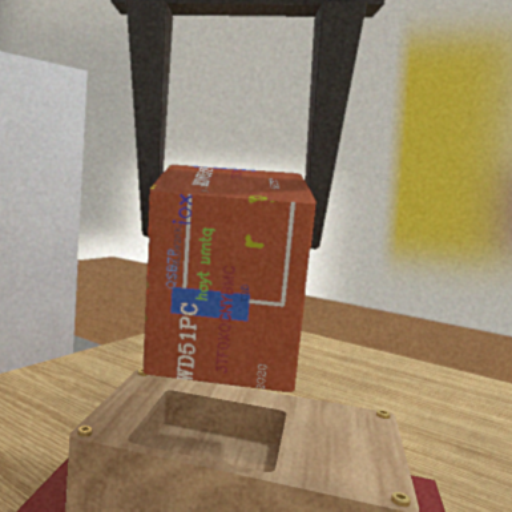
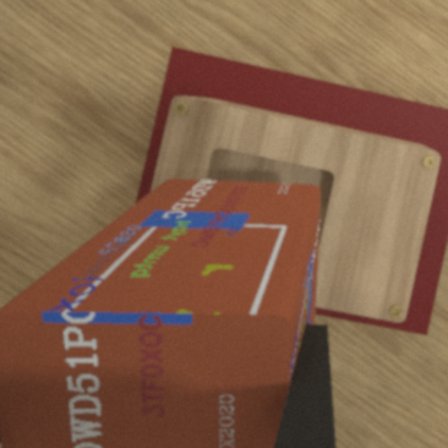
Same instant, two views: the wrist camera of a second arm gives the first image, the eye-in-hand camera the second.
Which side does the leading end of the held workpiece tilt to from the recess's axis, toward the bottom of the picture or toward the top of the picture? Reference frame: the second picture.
up
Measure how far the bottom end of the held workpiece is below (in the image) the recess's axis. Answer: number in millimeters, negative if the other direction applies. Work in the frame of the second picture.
+2.9
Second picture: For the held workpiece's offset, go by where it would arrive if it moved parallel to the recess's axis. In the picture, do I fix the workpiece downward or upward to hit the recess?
Fix it upward in the picture.
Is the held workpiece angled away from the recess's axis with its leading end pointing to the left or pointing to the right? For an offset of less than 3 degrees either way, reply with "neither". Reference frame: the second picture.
neither
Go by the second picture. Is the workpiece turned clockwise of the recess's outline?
No.
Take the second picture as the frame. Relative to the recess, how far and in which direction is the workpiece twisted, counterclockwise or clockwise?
It's twisted 9° counterclockwise.
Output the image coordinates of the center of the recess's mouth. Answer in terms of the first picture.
(212, 425)
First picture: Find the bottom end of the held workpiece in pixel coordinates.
(220, 346)
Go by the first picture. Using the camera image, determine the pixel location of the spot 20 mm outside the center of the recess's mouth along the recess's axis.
(215, 379)
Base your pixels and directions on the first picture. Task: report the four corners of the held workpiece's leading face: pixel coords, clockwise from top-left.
(162, 310), (285, 324), (295, 393), (141, 374)
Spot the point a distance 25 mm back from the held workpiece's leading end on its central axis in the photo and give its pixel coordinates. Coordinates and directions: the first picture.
(224, 291)
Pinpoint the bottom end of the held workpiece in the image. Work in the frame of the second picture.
(242, 252)
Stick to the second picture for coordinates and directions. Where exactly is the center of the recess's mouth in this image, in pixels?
(261, 220)
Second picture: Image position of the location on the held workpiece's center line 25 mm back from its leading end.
(221, 294)
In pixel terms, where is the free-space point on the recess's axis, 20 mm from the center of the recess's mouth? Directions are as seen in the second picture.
(249, 233)
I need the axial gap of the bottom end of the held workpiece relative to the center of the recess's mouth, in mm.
35.4
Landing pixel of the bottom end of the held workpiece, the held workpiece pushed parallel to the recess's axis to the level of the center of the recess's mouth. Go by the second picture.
(263, 226)
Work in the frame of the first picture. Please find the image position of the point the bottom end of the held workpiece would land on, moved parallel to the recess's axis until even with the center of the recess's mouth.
(215, 428)
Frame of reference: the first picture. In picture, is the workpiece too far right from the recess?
Yes
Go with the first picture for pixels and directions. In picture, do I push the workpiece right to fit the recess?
No
